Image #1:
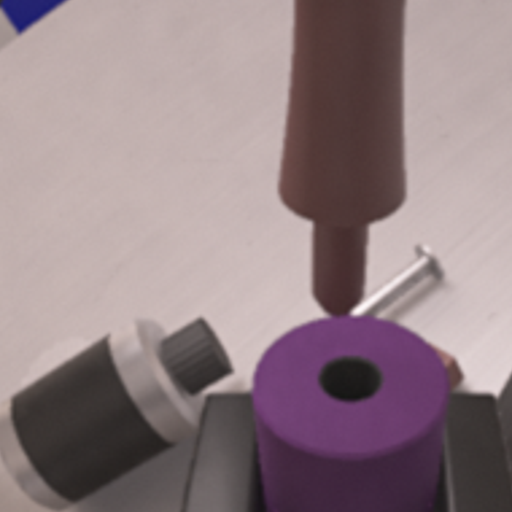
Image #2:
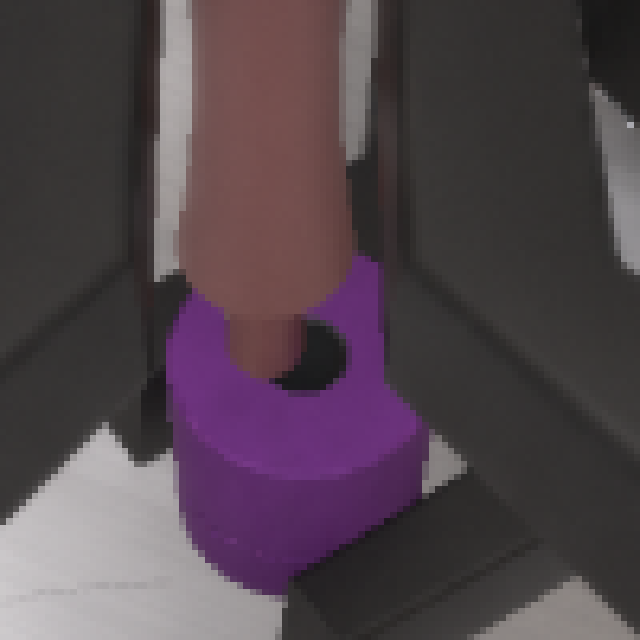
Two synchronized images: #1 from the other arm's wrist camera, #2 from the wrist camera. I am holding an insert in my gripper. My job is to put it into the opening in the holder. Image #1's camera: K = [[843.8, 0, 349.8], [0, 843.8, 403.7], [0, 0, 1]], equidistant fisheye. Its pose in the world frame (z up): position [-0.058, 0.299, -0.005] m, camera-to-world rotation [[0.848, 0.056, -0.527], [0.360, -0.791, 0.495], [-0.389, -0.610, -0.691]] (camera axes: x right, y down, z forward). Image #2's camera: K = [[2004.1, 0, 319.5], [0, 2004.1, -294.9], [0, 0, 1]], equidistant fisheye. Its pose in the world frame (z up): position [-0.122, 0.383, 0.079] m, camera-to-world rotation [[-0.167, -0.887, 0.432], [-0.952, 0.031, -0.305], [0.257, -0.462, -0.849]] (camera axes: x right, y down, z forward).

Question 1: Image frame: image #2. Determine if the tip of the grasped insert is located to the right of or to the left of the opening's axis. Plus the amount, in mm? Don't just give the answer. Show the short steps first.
Tip at (264, 359), opening at (304, 354)
Gap along the axis ≈ 5.8 mm
Pushed straight in, it lands at (264, 397)
Its miss has a component of 38.7 px to the left
Scale that way ≈ 13.95 px/mm
Offset = 38.7 / 13.95 = 2.8 mm
Answer: left, 2.8 mm
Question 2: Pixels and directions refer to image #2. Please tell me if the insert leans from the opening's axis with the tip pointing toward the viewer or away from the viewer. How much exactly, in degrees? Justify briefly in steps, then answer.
Tip at (264, 359)
30 mm back along its center line: (267, 88)
If it were straight, that would be at (265, 107)
The difference has a component of 18.9 px away from the viewer
At about 14.0 px/mm, that's 18.9 / 14.0 = 1.3 mm
Its rear end leans asin(1.3 / 30) = 2° that way, so its tip points toward the viewer
Answer: toward, 2 deg
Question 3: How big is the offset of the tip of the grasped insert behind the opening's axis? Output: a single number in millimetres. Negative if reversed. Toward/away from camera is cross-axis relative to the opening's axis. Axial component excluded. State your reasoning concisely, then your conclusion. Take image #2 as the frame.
Image #2: tip at (264, 359), opening at (304, 354)
Image #1: tip at (337, 305), opening at (350, 378)
Let g be the gap along the axis, d the offset away from image #2's camera, and s the offset to the right in image #2
s ≈ -2.8 mm
In image #2 it looks -0.4 mm out along the axis: 0.48 g + 0.88 d + 0.02 s = -0.4
In image #1 it looks 7.2 mm out along the axis: 0.69 g - 0.42 d - 0.59 s = 7.2
Solving: g = 5.9 mm, d = -3.6 mm
Answer: -3.6
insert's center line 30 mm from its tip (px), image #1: (349, 23)
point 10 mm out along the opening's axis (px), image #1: (351, 303)
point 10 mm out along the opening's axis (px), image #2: (306, 284)
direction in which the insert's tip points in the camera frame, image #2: [-0.03, 0.77, 0.64]
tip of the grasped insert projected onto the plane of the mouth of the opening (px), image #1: (338, 347)
